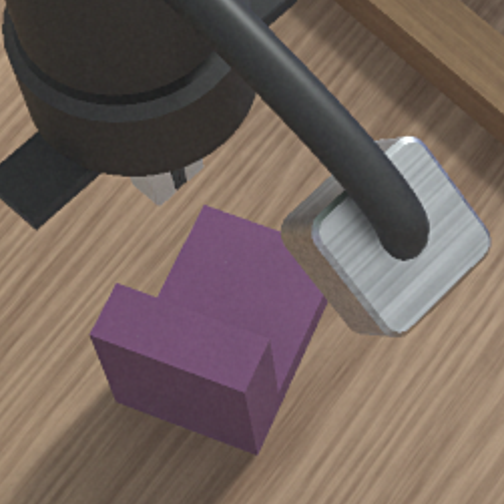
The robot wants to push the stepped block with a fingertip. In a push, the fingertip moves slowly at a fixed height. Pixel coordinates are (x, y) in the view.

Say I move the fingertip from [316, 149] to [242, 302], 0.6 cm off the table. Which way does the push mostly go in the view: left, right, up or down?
down

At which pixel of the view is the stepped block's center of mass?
[209, 345]

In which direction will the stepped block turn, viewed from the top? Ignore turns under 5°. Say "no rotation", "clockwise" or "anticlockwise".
no rotation
